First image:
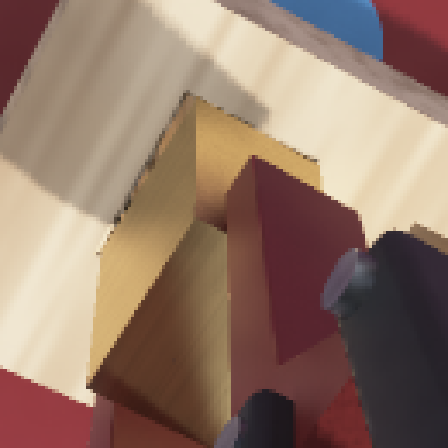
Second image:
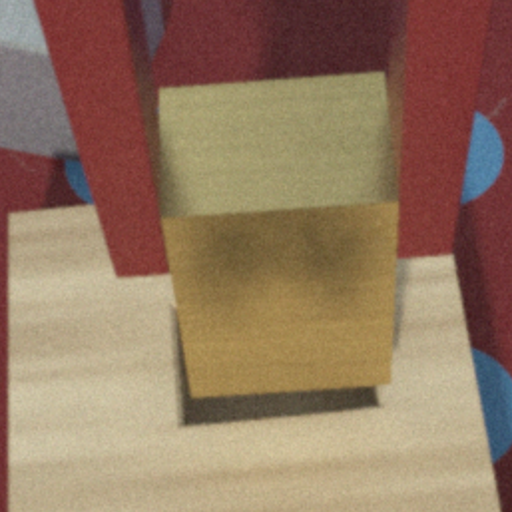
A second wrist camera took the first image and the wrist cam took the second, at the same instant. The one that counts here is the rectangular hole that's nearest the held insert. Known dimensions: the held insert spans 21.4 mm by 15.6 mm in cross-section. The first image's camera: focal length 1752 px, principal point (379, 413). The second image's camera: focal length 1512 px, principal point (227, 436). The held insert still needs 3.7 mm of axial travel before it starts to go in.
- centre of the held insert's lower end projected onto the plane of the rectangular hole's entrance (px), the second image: (288, 349)
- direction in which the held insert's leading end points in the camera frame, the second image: [0.07, 0.50, 0.86]
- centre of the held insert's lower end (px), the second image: (287, 331)
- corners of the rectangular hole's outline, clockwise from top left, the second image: (174, 305), (362, 286), (379, 403), (182, 423)
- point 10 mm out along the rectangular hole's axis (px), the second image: (270, 301)
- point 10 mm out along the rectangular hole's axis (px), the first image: (205, 245)
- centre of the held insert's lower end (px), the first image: (209, 208)
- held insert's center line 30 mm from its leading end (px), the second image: (275, 148)
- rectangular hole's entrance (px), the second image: (274, 353)
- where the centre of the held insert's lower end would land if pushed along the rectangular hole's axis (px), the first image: (209, 194)
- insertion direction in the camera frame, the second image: [0.07, 0.50, 0.86]
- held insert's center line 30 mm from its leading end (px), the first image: (210, 337)
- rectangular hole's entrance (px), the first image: (205, 207)

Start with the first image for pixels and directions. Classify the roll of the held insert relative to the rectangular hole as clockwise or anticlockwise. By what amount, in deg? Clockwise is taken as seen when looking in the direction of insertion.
clockwise, 2°

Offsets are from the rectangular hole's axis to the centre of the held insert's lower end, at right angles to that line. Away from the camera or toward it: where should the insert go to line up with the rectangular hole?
Away from it
